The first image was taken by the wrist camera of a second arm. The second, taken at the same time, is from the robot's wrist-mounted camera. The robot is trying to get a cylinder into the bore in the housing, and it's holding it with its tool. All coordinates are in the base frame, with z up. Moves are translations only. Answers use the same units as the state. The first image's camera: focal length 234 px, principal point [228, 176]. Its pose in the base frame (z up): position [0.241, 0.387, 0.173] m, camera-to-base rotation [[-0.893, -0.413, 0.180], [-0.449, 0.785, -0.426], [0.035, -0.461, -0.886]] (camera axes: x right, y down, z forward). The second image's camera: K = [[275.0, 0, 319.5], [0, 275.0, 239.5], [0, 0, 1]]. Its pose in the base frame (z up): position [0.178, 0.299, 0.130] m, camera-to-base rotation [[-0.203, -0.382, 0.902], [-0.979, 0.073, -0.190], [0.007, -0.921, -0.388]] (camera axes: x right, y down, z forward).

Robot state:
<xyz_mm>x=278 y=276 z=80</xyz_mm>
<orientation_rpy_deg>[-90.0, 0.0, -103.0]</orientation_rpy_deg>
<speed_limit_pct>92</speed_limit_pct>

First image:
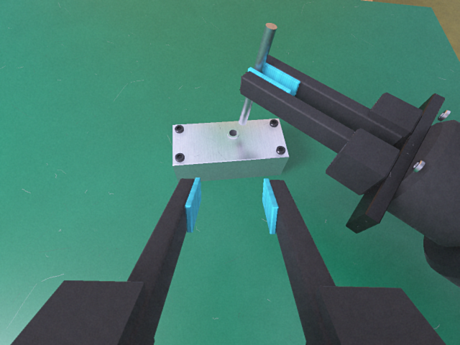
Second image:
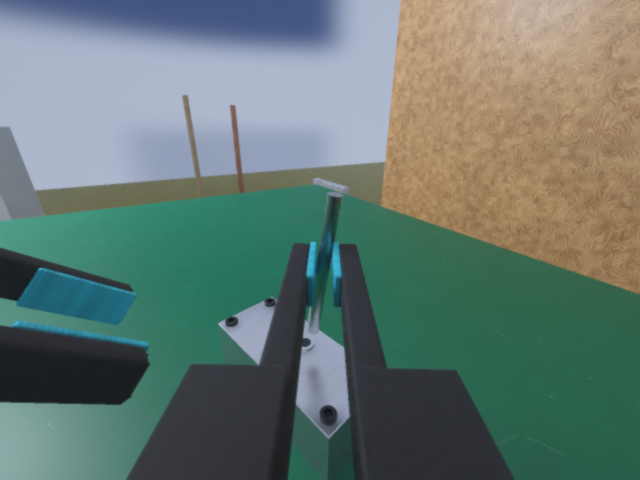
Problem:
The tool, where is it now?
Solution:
x=278 y=276 z=80
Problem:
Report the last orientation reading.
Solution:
[-90.0, 0.0, -103.0]
